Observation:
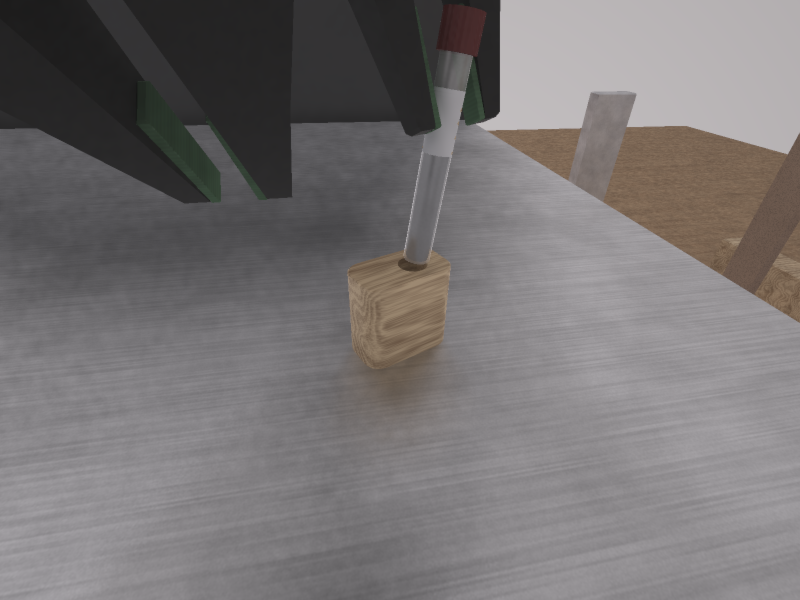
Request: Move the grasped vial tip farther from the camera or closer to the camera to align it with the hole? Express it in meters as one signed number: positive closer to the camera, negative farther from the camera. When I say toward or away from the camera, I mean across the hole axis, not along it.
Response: -0.002
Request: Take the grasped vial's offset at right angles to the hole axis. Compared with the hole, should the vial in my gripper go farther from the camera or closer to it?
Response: It should go farther from the camera.
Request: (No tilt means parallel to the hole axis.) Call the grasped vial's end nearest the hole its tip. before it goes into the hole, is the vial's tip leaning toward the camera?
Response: yes
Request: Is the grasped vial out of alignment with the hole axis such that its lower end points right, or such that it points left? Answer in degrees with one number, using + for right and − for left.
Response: -7.8
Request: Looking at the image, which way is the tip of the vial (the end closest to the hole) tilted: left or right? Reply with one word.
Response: left
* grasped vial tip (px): (416, 259)
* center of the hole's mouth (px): (412, 264)
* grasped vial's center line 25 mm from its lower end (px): (428, 198)
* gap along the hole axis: 0.003 m
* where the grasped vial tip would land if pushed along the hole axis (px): (415, 266)
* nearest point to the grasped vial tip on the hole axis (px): (412, 256)
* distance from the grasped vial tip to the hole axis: 0.003 m
